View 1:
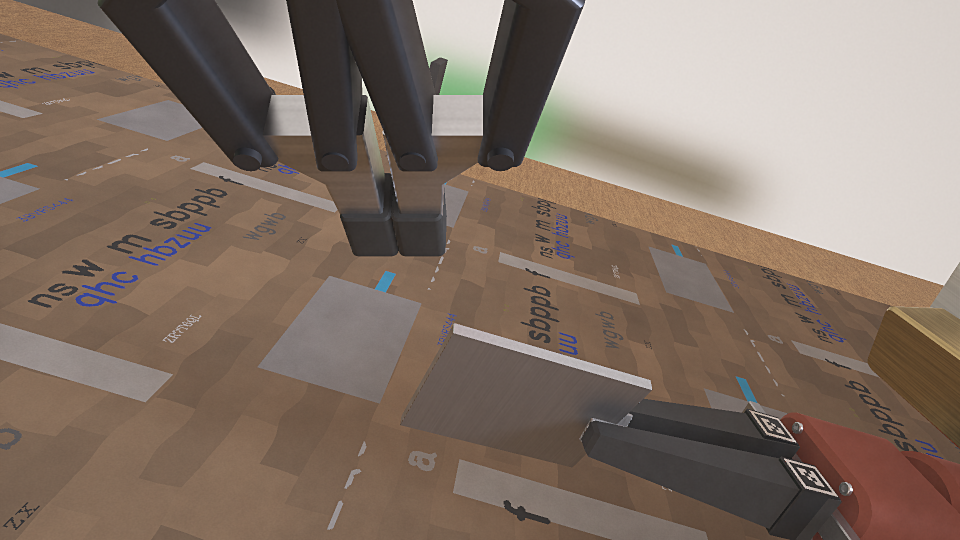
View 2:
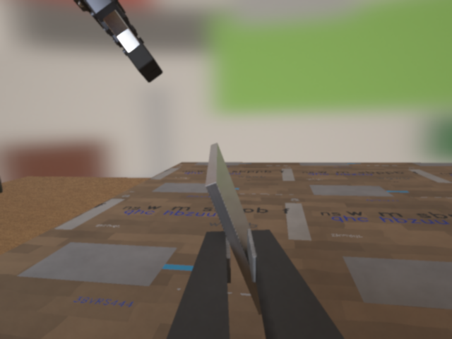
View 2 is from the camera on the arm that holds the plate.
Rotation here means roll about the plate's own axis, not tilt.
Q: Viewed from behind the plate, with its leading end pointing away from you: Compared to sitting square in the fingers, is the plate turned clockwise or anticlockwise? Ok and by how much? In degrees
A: 19° anticlockwise
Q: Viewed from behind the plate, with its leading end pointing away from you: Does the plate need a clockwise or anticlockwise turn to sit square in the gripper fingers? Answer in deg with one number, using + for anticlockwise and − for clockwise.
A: -19
